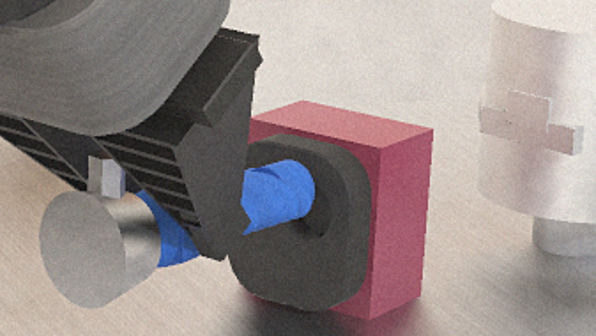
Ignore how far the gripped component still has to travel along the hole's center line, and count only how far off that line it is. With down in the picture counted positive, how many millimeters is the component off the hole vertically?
-6 mm
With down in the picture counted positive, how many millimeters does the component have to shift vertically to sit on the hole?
6 mm
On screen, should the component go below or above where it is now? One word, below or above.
below
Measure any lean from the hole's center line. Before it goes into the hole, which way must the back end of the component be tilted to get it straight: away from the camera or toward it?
The back end must be tilted 5° toward the camera.
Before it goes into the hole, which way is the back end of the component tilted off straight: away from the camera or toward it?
The back end is tilted 5° away from the camera.
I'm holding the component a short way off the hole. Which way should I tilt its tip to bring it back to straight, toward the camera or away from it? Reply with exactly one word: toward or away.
away
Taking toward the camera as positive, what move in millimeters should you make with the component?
-4 mm
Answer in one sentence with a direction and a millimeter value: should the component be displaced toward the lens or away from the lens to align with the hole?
It should be displaced 4 mm away from the lens.
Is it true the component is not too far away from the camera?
Yes
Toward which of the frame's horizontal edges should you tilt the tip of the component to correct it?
Toward the top edge
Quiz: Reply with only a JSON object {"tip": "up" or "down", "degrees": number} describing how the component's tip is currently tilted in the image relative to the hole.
{"tip": "down", "degrees": 3}
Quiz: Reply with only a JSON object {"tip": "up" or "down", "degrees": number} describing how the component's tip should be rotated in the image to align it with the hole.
{"tip": "up", "degrees": 3}
